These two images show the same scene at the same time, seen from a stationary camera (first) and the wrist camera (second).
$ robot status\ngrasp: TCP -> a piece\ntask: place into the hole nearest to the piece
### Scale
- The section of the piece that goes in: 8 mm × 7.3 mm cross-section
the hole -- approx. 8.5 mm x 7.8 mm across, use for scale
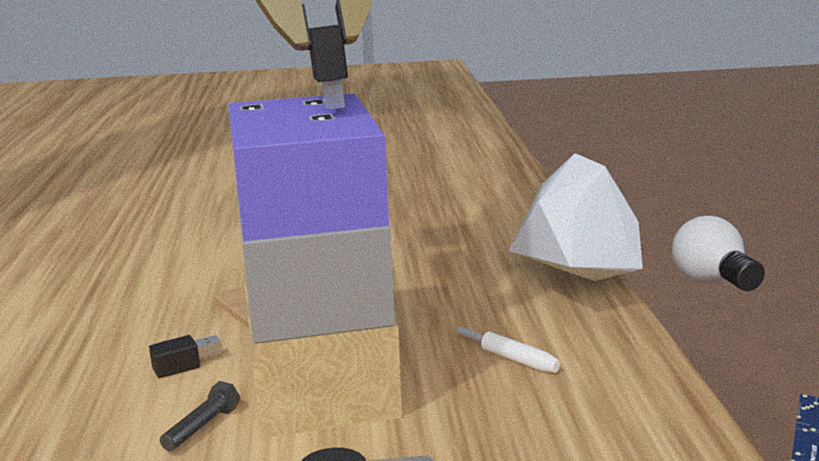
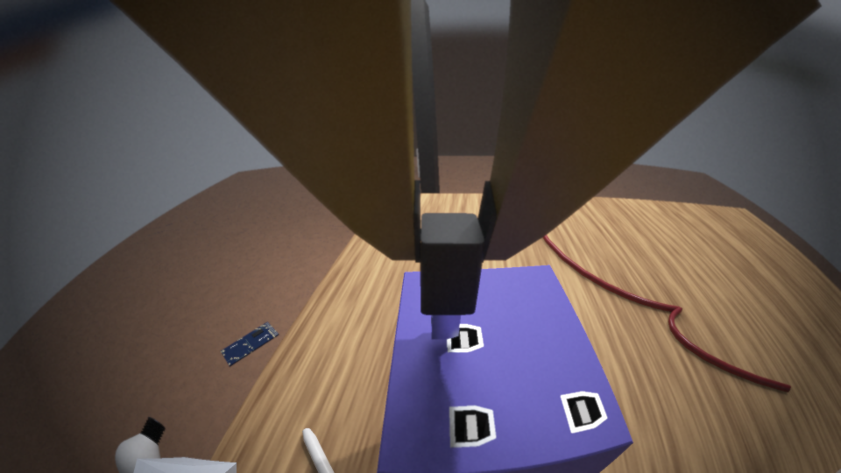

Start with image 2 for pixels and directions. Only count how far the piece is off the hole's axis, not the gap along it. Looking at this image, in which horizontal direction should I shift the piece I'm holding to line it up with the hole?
To the right.
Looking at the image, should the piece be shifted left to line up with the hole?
No
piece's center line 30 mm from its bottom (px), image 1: (324, 33)
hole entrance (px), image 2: (464, 337)
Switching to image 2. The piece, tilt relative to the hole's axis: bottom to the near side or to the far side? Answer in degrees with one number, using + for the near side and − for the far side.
-2.9
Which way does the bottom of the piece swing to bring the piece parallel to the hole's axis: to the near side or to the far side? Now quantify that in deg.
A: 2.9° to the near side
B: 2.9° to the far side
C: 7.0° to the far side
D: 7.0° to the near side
A
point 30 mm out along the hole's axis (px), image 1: (316, 43)
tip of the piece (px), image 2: (444, 328)
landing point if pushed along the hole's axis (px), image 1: (335, 116)
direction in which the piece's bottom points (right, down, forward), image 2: [0.01, 0.86, 0.52]
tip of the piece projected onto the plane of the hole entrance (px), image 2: (444, 338)
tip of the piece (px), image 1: (334, 107)
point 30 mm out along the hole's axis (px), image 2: (466, 246)
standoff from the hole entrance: 3.8 mm
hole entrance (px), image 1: (321, 117)
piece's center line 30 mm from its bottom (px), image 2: (450, 235)
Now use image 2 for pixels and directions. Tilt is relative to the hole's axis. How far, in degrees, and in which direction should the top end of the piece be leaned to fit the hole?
3.8° to the left
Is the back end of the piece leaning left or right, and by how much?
Right, 3.8°
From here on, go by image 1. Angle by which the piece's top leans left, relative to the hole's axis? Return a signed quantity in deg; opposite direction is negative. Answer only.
3.9
